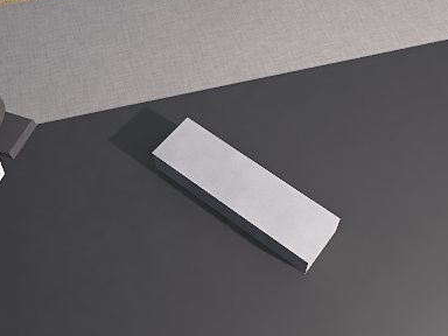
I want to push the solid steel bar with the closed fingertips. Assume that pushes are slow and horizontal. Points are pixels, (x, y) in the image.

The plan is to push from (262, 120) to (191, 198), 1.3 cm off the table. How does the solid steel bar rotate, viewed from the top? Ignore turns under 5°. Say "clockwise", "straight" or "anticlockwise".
anticlockwise
